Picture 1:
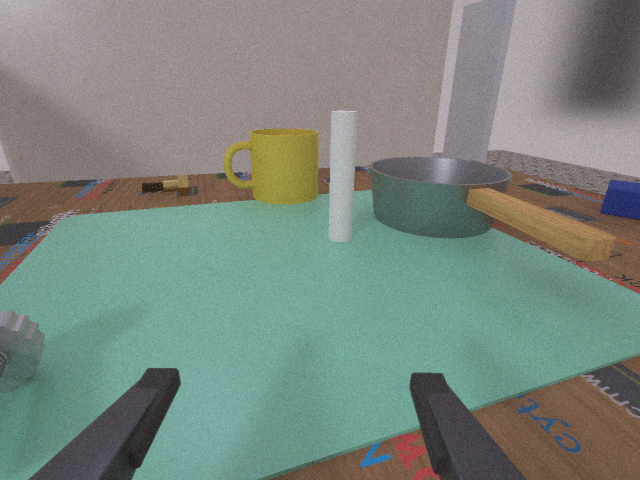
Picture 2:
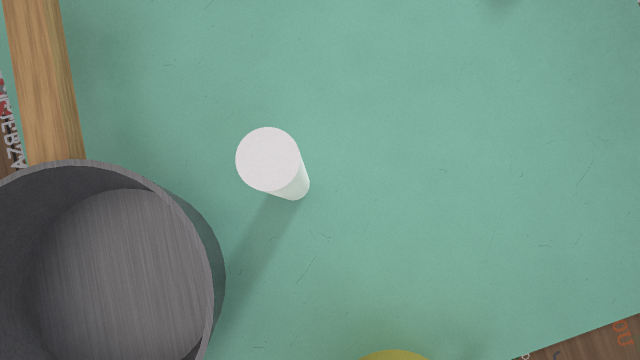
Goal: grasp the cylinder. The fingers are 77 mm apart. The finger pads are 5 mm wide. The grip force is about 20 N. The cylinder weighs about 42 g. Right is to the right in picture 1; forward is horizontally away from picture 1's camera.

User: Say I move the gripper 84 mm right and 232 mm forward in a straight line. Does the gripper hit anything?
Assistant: Yes
